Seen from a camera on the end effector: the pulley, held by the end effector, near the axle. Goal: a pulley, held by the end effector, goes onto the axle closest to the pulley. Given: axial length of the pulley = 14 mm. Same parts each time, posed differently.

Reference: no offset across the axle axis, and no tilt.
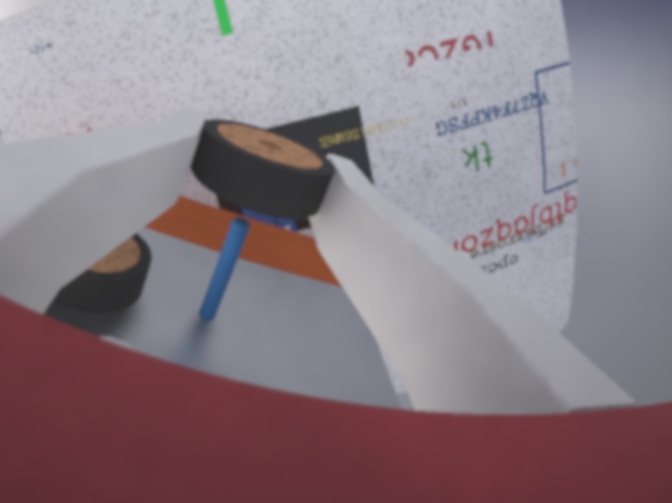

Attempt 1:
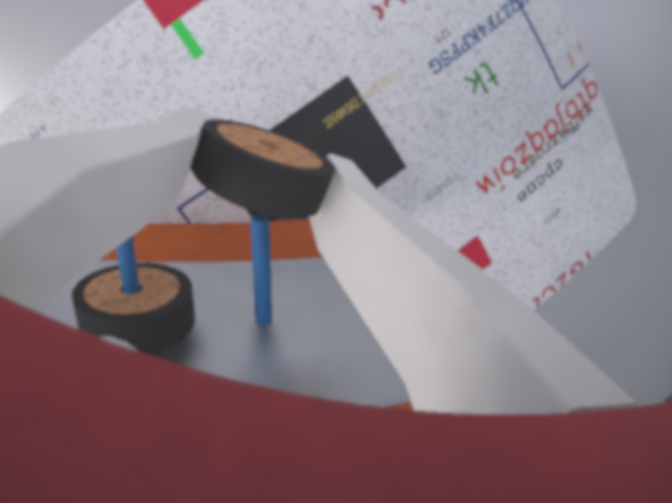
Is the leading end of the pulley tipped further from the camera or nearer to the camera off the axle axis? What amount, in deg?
3 deg further

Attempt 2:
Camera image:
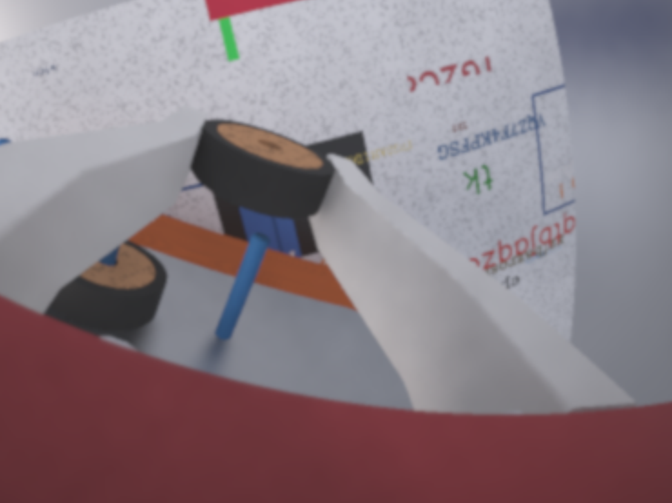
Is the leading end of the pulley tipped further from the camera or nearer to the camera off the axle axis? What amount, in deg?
5 deg further

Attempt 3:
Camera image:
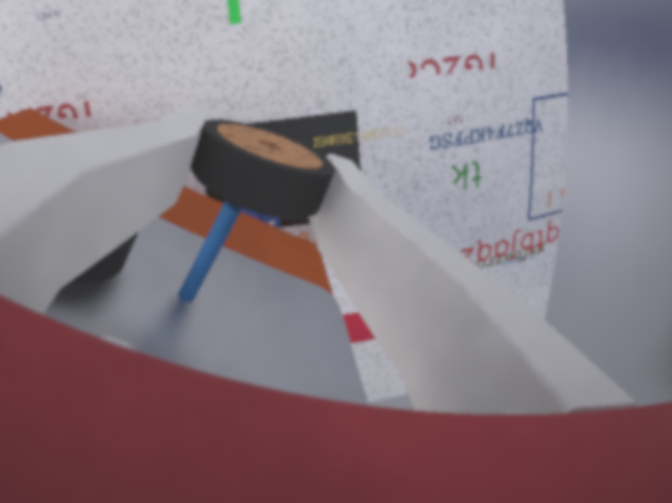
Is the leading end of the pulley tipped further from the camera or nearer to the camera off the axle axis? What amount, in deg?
1 deg further

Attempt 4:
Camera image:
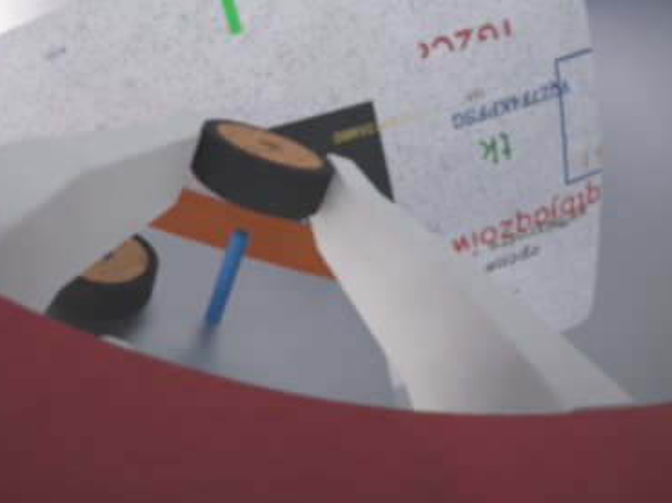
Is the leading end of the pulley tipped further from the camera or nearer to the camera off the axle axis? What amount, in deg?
5 deg nearer

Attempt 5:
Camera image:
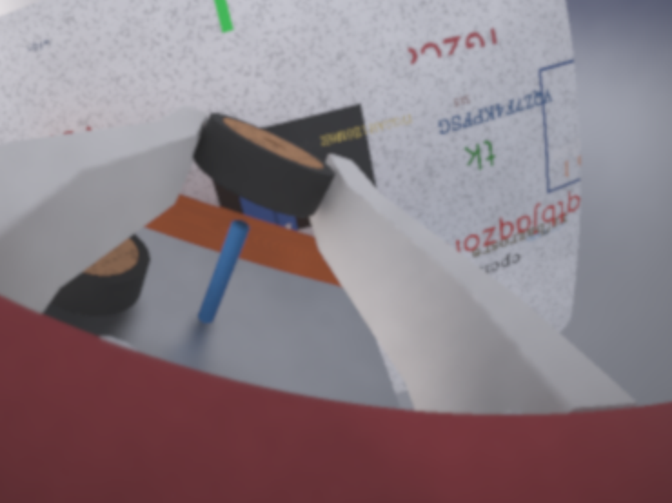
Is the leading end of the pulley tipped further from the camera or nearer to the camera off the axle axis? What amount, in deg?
5 deg nearer

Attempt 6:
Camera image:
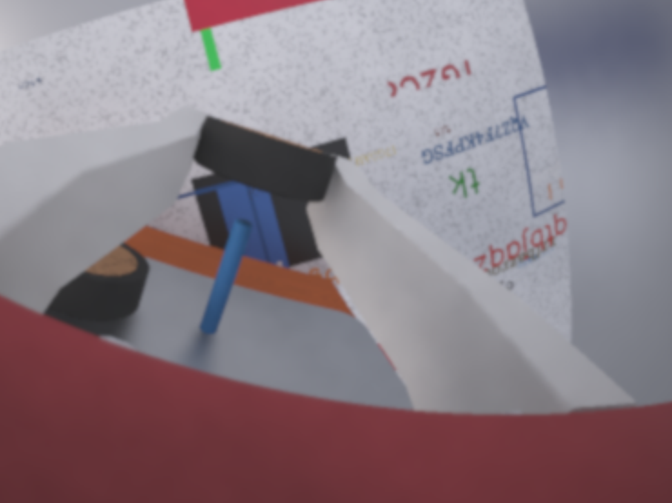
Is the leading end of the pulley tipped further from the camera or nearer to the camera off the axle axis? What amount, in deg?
0 deg

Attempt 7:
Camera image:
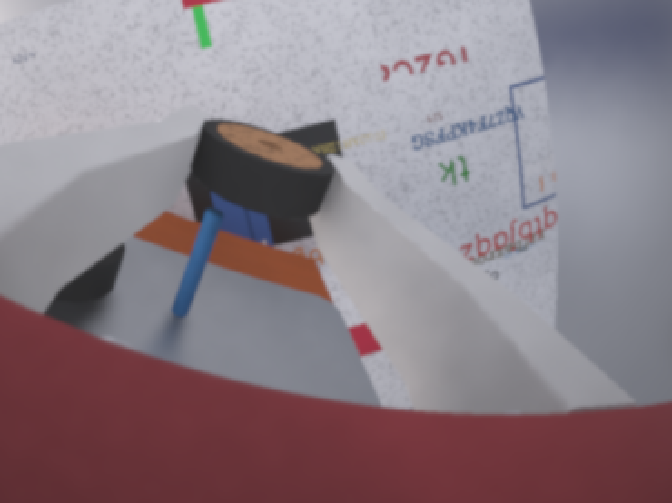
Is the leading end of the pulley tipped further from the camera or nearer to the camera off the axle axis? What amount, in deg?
6 deg further
